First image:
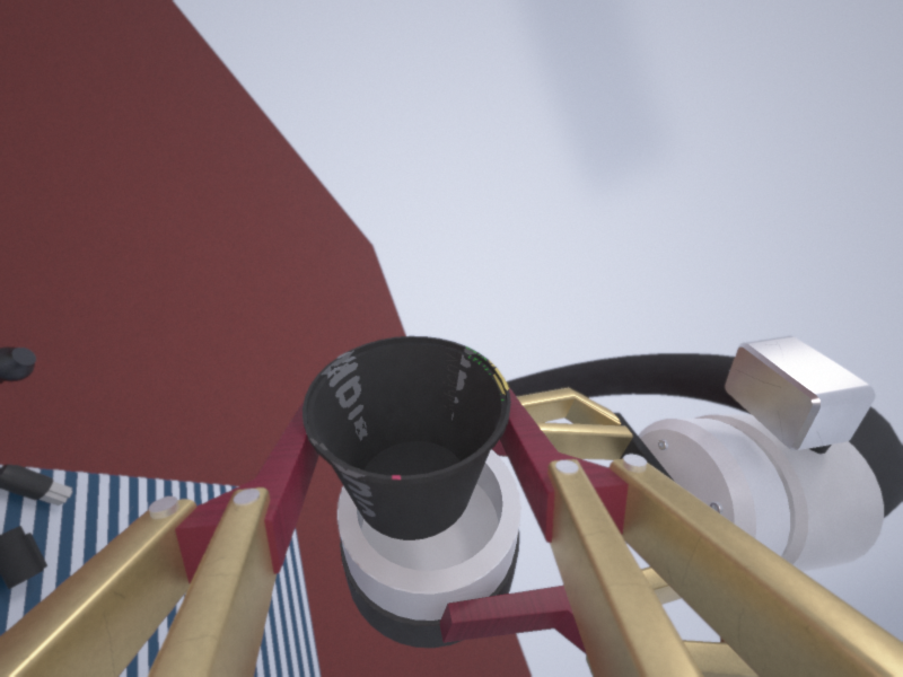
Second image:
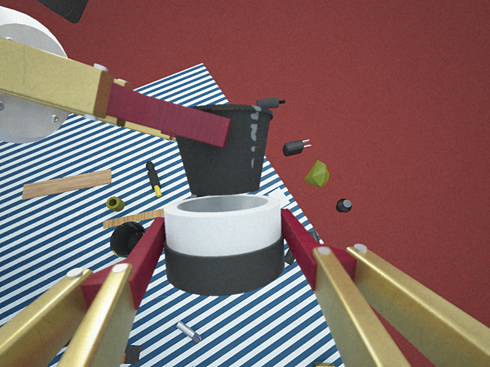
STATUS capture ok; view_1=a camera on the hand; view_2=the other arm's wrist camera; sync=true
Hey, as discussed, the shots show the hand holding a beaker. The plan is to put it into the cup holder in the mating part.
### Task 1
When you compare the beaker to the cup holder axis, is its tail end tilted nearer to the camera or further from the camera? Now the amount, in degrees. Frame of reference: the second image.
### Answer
0.1° further
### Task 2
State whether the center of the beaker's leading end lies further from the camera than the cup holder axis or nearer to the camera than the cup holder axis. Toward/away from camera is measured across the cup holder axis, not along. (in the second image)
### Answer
further
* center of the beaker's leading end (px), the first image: (413, 485)
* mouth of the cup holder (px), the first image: (430, 496)
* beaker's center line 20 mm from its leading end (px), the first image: (411, 446)
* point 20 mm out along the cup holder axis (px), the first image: (429, 459)
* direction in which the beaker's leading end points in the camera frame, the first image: [-0.01, 0.82, 0.57]
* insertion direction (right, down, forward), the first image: [-0.02, 0.82, 0.57]
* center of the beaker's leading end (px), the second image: (225, 190)
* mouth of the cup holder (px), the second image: (223, 202)
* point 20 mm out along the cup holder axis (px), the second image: (221, 167)
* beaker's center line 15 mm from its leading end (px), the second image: (224, 165)
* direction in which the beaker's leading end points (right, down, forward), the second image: [0.05, 0.99, 0.09]
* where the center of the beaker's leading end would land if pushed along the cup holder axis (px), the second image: (226, 200)
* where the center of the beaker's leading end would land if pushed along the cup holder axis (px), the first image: (414, 495)
